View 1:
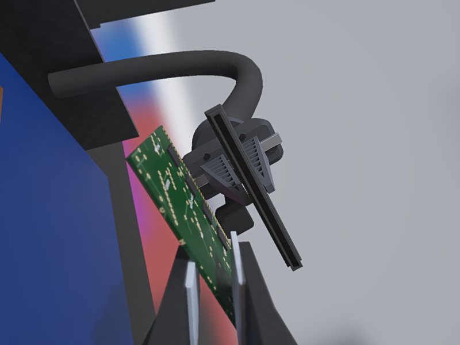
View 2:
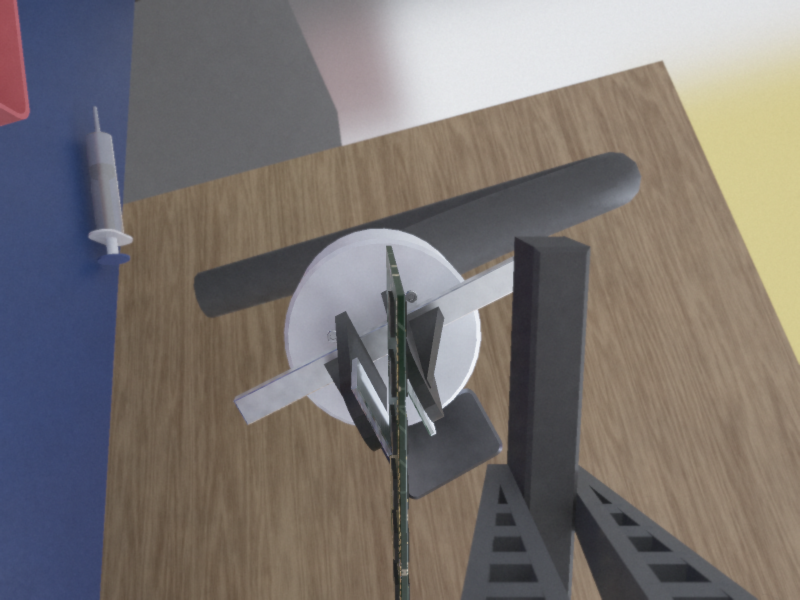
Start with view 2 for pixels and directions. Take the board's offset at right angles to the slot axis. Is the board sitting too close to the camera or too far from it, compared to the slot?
Too far
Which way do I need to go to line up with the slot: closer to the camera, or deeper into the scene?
Closer to the camera.
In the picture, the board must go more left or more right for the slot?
More right
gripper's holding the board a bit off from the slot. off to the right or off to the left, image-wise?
to the left
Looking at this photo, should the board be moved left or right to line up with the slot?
It should be moved right.
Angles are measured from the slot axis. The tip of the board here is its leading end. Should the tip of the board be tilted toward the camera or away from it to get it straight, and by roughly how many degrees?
Toward the camera, 3°
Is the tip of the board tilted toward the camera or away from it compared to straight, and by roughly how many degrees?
Away from the camera, 3°
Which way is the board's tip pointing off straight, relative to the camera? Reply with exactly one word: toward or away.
away
